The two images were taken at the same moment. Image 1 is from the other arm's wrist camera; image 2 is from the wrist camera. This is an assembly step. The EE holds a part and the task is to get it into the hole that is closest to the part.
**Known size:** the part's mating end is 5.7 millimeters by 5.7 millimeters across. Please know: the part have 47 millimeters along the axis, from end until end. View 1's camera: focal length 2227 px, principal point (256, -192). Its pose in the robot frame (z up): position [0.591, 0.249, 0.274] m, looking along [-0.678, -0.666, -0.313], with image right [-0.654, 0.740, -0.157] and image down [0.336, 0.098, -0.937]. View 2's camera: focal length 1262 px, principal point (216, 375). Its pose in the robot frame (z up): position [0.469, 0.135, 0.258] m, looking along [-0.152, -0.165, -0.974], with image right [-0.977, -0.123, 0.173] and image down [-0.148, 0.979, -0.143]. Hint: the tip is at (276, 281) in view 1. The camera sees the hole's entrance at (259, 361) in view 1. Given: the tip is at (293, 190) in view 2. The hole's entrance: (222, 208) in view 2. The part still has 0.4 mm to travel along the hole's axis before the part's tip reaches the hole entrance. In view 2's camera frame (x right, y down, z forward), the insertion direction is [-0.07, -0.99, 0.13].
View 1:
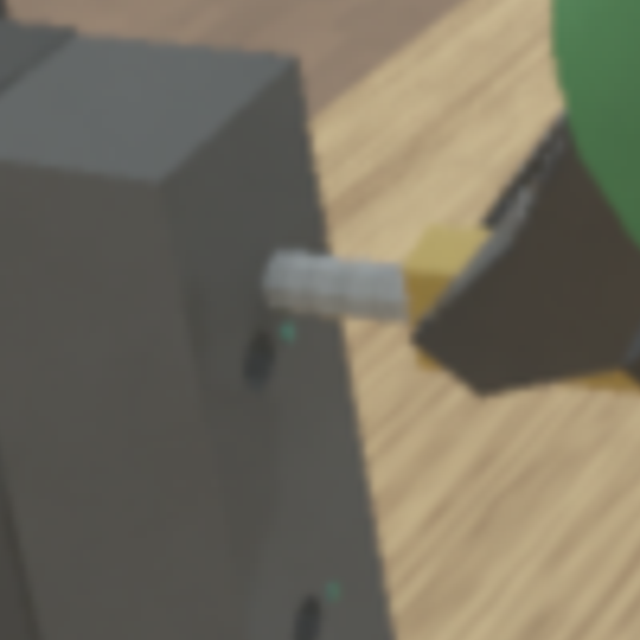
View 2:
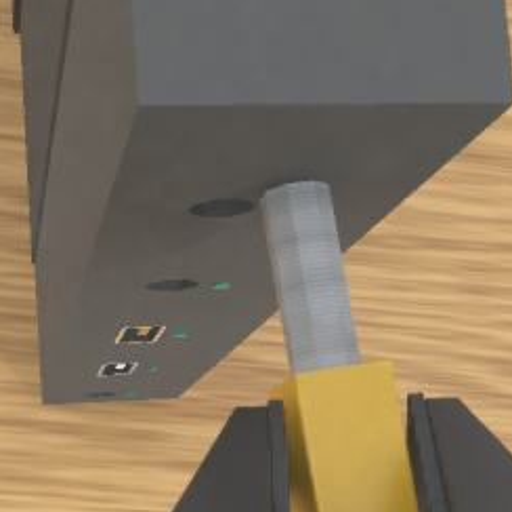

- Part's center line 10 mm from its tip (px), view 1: (364, 290)
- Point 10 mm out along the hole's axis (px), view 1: (343, 377)
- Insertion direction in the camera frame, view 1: [-0.85, -0.03, 0.52]
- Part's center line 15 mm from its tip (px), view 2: (323, 359)
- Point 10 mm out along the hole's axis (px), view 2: (230, 315)
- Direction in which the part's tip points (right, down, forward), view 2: [-0.17, -0.98, 0.11]
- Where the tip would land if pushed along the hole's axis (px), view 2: (293, 186)
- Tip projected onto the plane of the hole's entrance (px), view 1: (273, 280)

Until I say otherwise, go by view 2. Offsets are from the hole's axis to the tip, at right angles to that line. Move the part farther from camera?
Yes

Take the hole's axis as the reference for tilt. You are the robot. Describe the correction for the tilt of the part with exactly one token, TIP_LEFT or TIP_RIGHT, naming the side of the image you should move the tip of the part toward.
TIP_RIGHT

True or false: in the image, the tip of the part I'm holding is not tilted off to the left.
False

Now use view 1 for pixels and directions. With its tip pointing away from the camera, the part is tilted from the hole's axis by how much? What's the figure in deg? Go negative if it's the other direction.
-4.6

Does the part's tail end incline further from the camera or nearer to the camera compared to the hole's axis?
Further
